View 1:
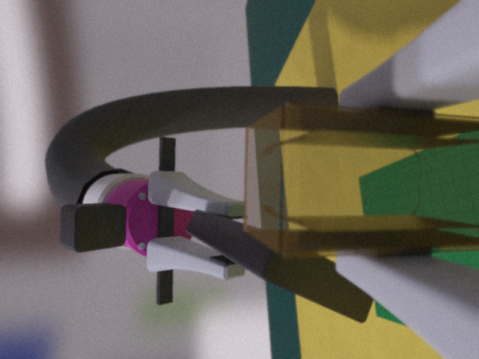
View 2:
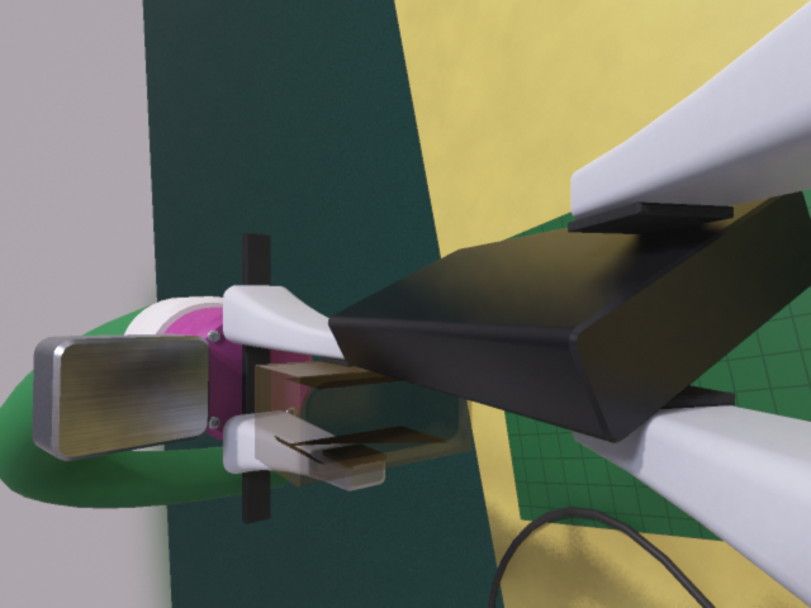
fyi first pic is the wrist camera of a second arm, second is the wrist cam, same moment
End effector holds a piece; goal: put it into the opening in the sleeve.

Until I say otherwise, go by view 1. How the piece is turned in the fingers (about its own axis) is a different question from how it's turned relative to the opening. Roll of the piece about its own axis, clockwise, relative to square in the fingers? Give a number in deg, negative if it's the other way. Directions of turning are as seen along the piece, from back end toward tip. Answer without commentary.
-26.4

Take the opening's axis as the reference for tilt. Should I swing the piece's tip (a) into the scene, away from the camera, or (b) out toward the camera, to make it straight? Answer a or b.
b

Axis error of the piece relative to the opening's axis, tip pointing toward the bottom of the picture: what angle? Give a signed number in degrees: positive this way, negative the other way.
-3.6

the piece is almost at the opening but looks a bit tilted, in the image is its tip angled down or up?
its tip is angled up.

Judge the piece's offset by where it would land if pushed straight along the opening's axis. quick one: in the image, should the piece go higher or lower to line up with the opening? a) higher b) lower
a

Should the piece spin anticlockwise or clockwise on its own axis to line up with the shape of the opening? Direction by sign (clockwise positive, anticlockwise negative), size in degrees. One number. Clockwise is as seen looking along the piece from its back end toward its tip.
26.4

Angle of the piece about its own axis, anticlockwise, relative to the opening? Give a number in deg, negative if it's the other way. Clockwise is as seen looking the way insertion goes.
26.4

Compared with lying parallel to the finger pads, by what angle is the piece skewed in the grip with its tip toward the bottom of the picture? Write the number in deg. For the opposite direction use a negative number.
0.0
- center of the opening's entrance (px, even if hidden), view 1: (340, 181)
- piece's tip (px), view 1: (325, 282)
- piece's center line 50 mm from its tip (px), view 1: (250, 248)
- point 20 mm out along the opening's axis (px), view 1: (308, 180)
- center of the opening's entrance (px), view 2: (395, 418)
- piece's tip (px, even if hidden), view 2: (408, 304)
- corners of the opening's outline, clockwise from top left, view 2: (313, 391), (463, 375), (463, 439), (313, 469)
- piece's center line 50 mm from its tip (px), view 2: (535, 302)
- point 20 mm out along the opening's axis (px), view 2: (444, 433)
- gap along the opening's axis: 6.3 mm
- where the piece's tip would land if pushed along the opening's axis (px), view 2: (394, 304)
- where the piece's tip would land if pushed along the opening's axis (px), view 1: (337, 290)

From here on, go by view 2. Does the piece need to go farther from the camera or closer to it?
Farther from the camera, by 6.0 mm.
